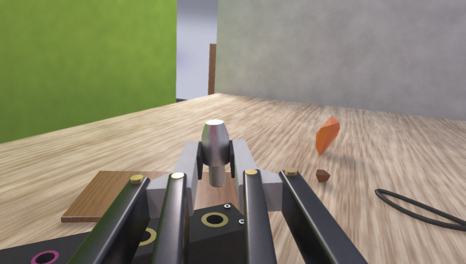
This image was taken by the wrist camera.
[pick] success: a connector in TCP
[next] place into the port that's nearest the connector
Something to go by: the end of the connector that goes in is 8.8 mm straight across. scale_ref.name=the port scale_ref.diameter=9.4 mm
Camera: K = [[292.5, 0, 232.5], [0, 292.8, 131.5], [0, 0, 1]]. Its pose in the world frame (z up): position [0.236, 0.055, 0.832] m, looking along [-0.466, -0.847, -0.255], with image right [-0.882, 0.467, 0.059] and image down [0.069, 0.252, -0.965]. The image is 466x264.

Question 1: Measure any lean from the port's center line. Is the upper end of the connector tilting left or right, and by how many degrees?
Left, 5 degrees

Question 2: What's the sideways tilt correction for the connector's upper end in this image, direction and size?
Right, 5°

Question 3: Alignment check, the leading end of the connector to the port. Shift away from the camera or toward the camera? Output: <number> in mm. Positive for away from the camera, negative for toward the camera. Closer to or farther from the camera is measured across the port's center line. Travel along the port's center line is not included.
-5

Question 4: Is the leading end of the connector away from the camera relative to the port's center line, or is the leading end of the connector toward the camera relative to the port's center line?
Away

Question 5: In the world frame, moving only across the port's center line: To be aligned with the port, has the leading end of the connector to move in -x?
No

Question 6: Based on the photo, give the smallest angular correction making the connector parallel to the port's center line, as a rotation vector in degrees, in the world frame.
[0, -6, 0]

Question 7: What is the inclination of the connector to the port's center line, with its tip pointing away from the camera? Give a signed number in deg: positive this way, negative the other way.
3

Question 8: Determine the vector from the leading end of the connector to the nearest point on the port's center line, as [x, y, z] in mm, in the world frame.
[2.7, 4.2, 0.0]

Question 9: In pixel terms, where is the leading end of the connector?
(217, 184)

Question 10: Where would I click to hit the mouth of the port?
(214, 219)

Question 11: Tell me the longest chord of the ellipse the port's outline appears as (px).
17 px

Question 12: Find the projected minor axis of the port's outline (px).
9 px

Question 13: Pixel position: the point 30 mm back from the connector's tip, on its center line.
(215, 132)

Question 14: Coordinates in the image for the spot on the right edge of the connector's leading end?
(223, 184)

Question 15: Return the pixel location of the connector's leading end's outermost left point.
(212, 185)

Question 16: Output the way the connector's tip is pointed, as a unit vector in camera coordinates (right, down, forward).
[0.03, 0.95, 0.31]

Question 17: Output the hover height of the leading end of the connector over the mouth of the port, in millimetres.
18 mm

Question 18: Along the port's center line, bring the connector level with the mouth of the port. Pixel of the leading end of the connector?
(216, 214)
